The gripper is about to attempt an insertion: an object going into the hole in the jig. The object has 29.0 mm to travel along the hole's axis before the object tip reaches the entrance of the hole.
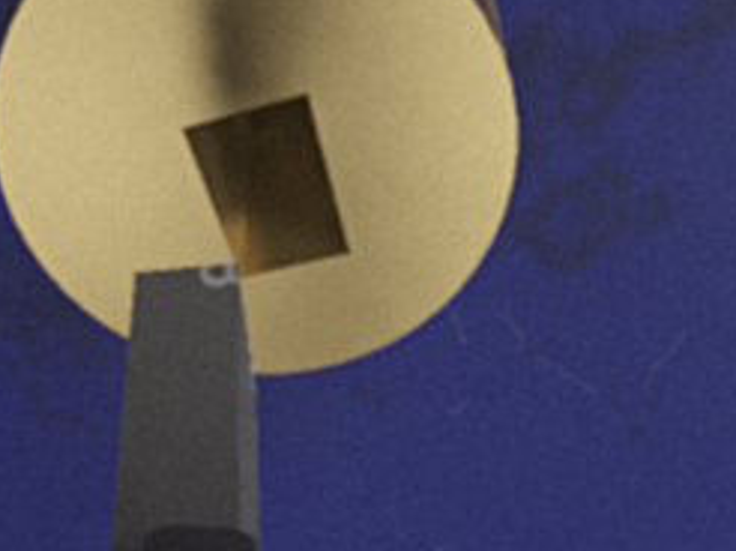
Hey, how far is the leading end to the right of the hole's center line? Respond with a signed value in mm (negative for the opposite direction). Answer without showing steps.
-7.6
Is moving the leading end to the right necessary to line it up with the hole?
yes
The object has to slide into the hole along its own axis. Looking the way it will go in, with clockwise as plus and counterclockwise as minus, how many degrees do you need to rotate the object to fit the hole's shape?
-11°
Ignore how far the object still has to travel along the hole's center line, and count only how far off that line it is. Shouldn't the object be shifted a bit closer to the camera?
No
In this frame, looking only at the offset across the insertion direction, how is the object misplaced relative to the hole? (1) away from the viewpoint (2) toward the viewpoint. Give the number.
2
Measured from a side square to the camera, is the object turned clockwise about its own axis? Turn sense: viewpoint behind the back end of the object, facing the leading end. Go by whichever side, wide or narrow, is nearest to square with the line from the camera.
no
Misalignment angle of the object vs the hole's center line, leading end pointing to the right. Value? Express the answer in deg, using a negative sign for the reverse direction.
-4
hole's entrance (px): (271, 194)
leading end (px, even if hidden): (199, 330)
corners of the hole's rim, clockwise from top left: (180, 128), (307, 92), (350, 253), (240, 278)
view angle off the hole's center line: 34°
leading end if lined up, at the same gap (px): (262, 343)
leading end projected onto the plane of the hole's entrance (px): (216, 181)
